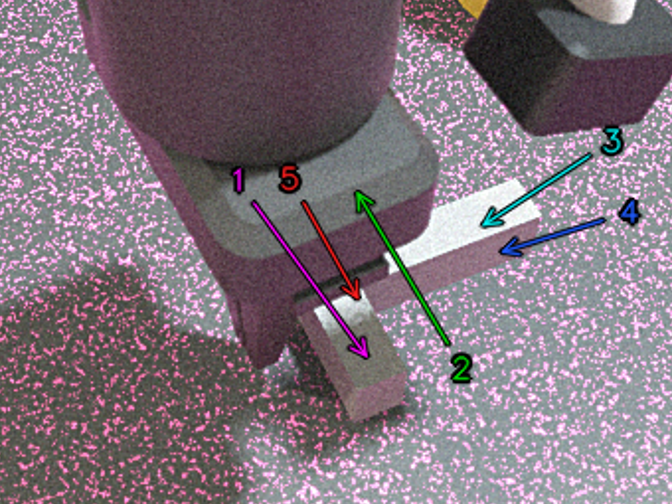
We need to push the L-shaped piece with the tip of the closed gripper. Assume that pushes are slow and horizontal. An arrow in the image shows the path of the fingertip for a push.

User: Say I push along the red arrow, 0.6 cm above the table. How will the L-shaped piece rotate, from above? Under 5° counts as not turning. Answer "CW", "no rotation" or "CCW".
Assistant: CCW

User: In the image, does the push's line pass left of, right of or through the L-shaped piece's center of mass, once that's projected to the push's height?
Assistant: Left of it

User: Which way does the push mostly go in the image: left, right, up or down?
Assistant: down

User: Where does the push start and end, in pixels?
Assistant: From [303, 202] to [357, 297]
